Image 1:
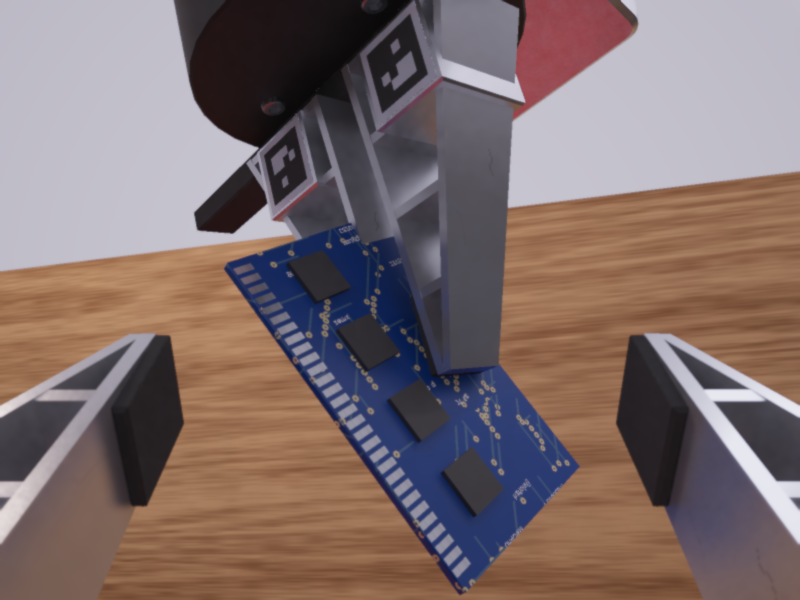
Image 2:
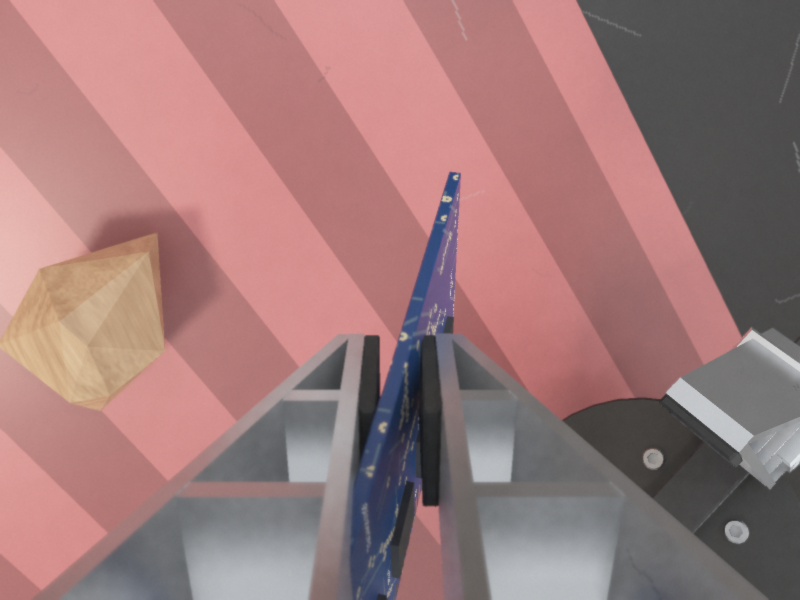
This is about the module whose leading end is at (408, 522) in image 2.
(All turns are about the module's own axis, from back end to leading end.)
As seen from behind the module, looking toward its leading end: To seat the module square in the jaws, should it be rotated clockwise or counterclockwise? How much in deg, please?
counterclockwise, 13°

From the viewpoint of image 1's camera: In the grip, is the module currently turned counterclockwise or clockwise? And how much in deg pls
counterclockwise, 13°

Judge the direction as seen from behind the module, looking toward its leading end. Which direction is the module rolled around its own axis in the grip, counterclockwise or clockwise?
clockwise
